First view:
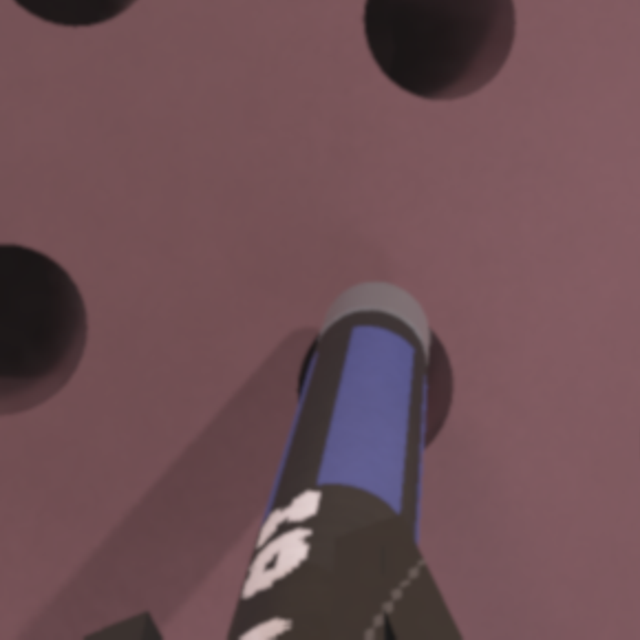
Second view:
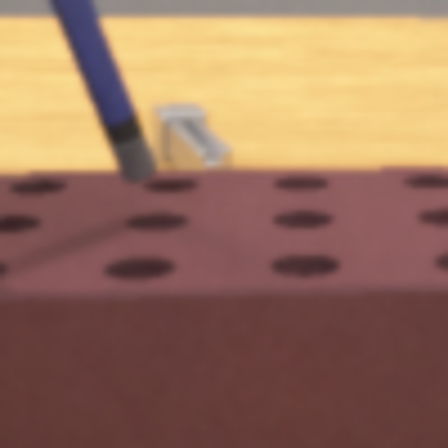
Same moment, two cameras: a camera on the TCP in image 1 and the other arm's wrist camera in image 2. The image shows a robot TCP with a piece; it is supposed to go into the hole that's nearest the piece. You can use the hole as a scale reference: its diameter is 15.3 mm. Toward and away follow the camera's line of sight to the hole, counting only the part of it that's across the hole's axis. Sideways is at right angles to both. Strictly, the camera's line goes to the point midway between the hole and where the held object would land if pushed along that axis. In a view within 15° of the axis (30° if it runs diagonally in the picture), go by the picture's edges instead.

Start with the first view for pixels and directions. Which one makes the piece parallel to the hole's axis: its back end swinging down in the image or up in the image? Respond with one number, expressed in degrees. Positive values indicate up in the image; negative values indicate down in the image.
+15

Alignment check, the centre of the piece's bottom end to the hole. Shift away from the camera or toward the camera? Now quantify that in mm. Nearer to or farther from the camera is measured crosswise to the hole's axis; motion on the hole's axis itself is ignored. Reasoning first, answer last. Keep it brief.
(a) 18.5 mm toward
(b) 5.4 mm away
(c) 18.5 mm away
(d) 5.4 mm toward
The first view: leading end at (376, 331), hole at (376, 387)
The second view: leading end at (141, 175), hole at (157, 221)
Let g be the gap along the axis, d the offset away from the first view's camera, and s the offset downward in the first view
s ≈ -4.7 mm
In the first view it looks -2.2 mm out along the axis: 0.31 g + 0.95 d + 0.05 s = -2.2
In the second view it looks 11.5 mm out along the axis: 0.96 g - 0.1 d - 0.26 s = 11.5
Solving: g = 10.1 mm, d = -5.4 mm
=> b

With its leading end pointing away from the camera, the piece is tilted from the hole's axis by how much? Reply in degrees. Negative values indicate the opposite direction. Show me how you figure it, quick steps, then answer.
Leading end at (376, 331)
50 mm back along its center line: (337, 549)
If it were straight, that would be at (615, 421)
The difference has a component of 186.5 px toward the camera
At about 16.17 px/mm, that's 186.5 / 16.17 = 11.5 mm
Its back end leans asin(11.5 / 50) = 13° that way, so its leading end points away from the camera
=> +13

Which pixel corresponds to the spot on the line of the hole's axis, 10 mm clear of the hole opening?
(408, 403)

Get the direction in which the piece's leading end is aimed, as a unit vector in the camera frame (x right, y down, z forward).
[0.08, -0.13, 0.99]

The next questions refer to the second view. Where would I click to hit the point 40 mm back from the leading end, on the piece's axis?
(81, 27)

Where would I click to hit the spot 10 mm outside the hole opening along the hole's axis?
(155, 181)

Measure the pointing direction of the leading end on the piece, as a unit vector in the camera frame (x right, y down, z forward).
[0.27, 0.87, 0.41]

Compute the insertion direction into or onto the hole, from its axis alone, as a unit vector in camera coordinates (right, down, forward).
[0.00, 0.98, 0.21]

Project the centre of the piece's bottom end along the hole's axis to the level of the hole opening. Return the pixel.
(143, 215)

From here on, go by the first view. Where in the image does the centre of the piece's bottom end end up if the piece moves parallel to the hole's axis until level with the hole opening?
(346, 319)

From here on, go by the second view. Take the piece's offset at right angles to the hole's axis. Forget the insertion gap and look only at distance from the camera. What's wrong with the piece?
Too far from the camera.

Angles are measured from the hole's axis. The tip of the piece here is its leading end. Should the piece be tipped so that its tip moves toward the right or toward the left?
Its tip should move toward the left.
